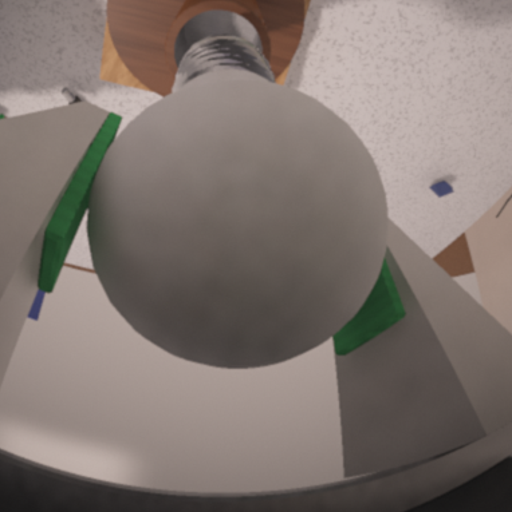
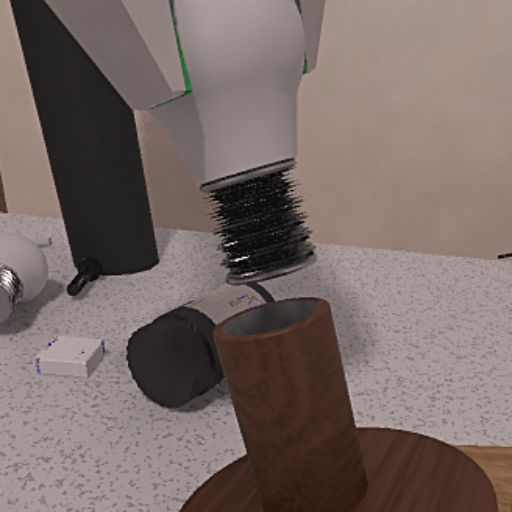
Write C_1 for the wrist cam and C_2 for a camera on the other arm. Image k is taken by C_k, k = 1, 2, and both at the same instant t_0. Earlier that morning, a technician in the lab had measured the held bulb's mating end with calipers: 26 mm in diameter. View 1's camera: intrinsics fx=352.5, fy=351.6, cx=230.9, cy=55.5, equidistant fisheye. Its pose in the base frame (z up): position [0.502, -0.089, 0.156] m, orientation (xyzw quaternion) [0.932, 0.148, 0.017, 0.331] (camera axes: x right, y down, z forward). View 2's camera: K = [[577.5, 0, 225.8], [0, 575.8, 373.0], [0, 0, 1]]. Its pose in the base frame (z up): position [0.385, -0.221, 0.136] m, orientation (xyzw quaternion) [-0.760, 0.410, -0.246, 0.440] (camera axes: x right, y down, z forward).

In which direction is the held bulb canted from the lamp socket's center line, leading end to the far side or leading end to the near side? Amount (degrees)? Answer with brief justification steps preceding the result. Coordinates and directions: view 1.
If it were straight, the held bulb would be seen about 24° from end-on
It's seen about 23° from end-on
Its tail end leans 24 - 23 = 1° to the near side, so its leading end points to the far side
Answer: far side, 1°
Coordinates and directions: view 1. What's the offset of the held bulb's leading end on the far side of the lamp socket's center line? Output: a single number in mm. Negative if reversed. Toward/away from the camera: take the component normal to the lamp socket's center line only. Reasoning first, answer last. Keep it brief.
View 1: leading end at (223, 78), lamp socket at (217, 53)
View 2: leading end at (271, 271), lamp socket at (269, 316)
Let g be the gap along the axis, d the offset away from view 1's camera, and s the offset to the right in view 1
s ≈ 2.0 mm
In view 1 it looks 6.7 mm out along the axis: 0.35 g + 0.94 d - 0.03 s = 6.7
In view 2 it looks 11.4 mm out along the axis: 0.96 g - 0.09 d + 0.25 s = 11.4
Solving: g = 11.6 mm, d = 2.9 mm
Answer: 2.9
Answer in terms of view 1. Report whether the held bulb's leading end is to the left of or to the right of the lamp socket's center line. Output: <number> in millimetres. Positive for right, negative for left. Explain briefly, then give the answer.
Leading end at (223, 78), lamp socket at (217, 53)
Gap along the axis ≈ 11.6 mm
Pushed straight in, it lands at (224, 62)
Its miss has a component of 6.7 px right
Scale that way ≈ 3.32 px/mm
Offset = 6.7 / 3.32 = 2.0 mm
Answer: 2.0
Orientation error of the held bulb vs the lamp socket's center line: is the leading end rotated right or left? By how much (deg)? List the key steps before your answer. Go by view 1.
Leading end at (223, 78)
50 mm back along its center line: (236, 209)
If it were straight, that would be at (221, 214)
The difference has a component of 14.4 px right
At about 6.71 px/mm, that's 14.4 / 6.71 = 2.1 mm
Its tail end leans asin(2.1 / 50) = 2° that way, so its leading end points left
Answer: left, 2°
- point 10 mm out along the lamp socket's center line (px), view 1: (217, 65)
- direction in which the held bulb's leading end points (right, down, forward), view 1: [-0.06, -0.33, 0.94]
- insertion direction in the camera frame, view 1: [-0.01, -0.35, 0.94]
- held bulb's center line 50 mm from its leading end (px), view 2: (220, 69)
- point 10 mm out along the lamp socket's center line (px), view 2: (261, 281)
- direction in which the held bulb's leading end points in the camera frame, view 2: [0.27, 0.92, 0.29]
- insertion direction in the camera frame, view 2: [0.26, 0.91, 0.33]
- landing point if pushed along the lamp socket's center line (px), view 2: (281, 312)
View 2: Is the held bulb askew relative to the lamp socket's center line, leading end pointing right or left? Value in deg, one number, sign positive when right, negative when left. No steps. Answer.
0
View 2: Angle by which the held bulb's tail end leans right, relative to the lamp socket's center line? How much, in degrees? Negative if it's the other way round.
0
